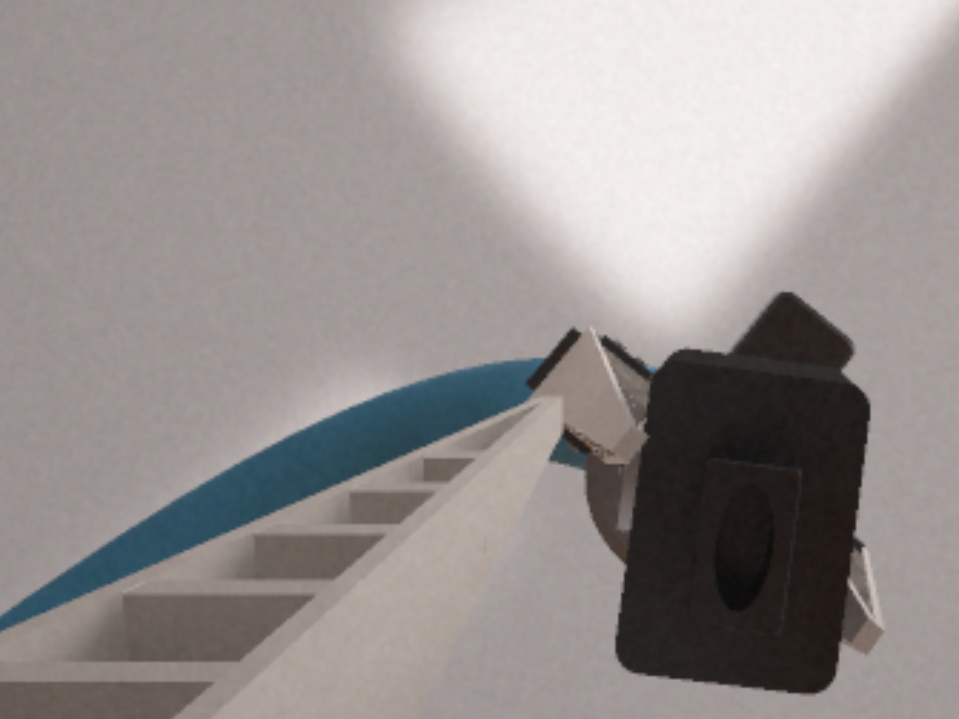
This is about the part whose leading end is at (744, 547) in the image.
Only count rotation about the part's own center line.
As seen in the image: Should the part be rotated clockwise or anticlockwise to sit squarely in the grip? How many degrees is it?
31 deg clockwise
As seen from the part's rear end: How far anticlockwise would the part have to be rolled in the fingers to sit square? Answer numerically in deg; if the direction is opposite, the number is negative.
31
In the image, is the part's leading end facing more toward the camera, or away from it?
toward
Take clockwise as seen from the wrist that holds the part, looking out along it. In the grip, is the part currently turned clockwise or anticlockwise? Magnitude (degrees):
31 deg clockwise
